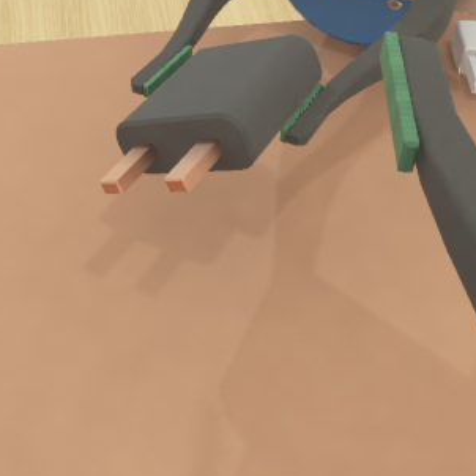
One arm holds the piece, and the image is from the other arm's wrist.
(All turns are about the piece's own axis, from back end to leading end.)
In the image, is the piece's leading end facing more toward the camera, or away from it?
toward

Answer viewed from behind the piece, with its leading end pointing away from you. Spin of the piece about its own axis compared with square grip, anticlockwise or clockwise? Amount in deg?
clockwise, 24 degrees
